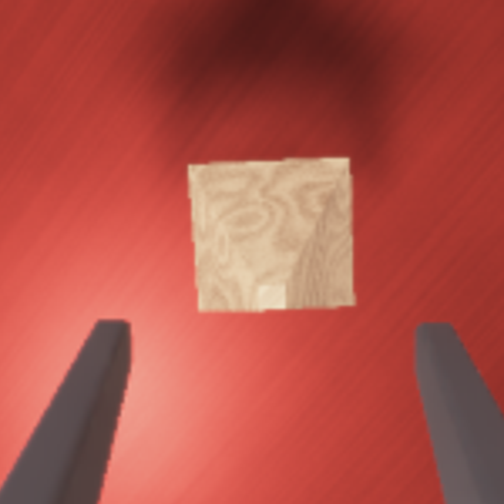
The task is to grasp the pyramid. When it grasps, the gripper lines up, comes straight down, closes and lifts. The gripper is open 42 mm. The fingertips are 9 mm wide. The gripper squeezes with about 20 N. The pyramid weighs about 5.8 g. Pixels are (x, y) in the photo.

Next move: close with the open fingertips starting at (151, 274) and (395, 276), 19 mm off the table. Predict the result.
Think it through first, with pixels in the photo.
Way in: clear.
The fingers overlap it by 8 mm from their tips.
Width at the pads: 12 mm
Once gripped, the pads press on it about 25° from head-on.
Weight: about 5.8 g
Center of mass: (272, 252), 0 mm horizontally from the middle of where it's gripped
The pads can hold that.
Answer: It's held firmly, and lifts cleanly.
